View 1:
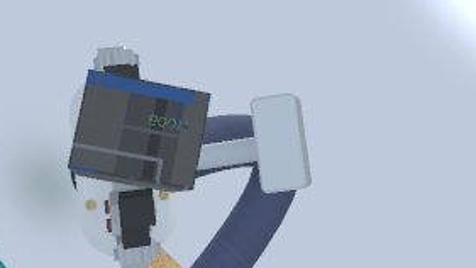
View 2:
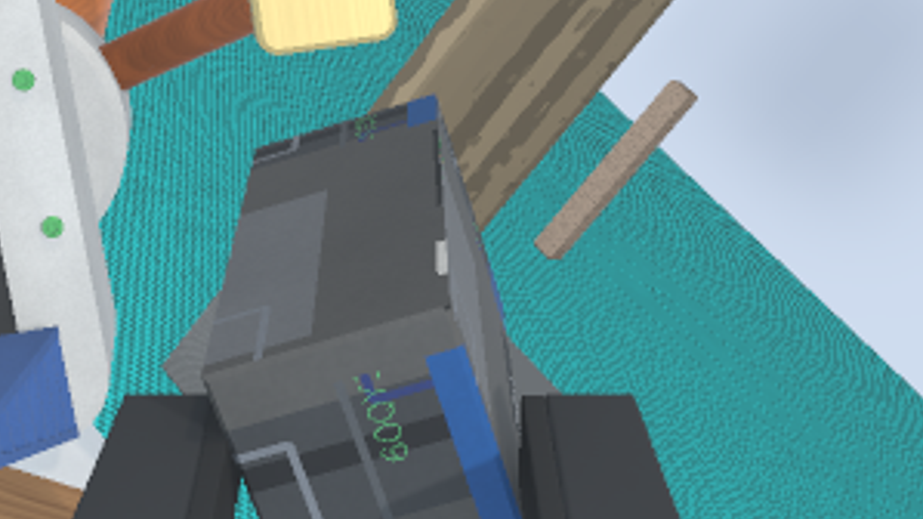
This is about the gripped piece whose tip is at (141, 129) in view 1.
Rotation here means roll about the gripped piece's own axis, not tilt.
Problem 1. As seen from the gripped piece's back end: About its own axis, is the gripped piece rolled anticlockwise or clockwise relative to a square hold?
anticlockwise
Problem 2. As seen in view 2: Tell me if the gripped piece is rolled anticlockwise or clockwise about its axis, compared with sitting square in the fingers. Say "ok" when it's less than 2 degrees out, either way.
anticlockwise
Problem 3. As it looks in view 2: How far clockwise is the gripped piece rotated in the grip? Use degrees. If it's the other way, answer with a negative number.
-18
